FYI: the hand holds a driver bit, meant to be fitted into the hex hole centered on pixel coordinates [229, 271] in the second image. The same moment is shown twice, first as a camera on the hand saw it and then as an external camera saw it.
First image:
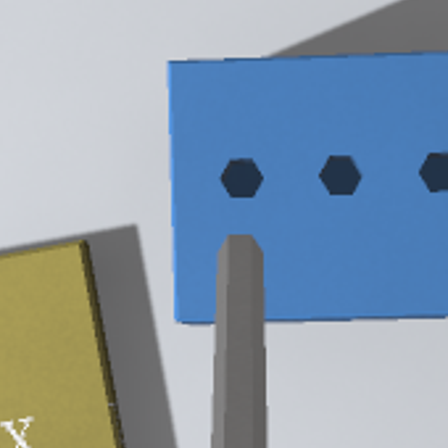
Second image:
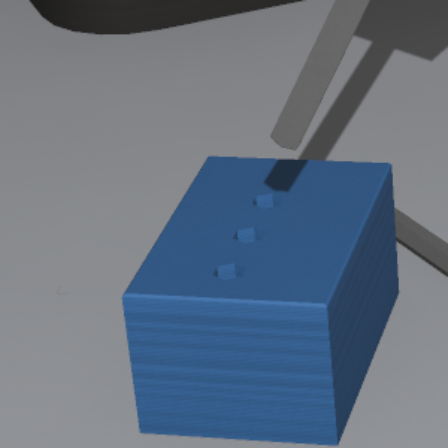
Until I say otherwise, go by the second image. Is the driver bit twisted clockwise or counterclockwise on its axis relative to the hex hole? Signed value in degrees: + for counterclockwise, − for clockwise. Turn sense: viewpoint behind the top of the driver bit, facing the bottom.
-1
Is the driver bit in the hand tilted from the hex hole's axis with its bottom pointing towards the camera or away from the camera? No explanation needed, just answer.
Away
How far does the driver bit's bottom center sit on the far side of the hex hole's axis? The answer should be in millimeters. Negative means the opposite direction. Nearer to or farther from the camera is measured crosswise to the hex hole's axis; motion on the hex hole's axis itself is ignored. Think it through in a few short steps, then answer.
Bottom at (284, 141), hex hole at (229, 271)
Gap along the axis ≈ 20.4 mm
Pushed straight in, it lands at (295, 272)
Its miss has a component of 6.8 px towards the camera
Scale that way ≈ 3.29 px/mm
Offset = 6.8 / 3.29 = 2.1 mm
=> -2.1
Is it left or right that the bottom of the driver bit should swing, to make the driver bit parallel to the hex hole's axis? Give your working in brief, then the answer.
Bottom at (284, 141)
20 mm back along its center line: (343, 19)
If it were straight, that would be at (272, 3)
The difference has a component of 68.9 px right
At about 7.54 px/mm, that's 68.9 / 7.54 = 9.1 mm
Its top leans asin(9.1 / 20) = 27° that way, so its bottom points left
=> Right
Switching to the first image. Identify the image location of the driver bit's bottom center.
(240, 251)
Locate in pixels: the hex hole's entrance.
(241, 178)
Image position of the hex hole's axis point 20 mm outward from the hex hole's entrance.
(231, 158)
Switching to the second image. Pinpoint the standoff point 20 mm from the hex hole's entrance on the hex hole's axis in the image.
(216, 143)
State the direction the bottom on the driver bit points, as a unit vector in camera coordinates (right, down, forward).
[-0.42, 0.74, 0.53]
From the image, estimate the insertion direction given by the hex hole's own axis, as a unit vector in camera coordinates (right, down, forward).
[0.05, 0.85, 0.53]
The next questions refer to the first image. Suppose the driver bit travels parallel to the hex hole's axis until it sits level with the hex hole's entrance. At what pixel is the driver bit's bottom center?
(250, 262)
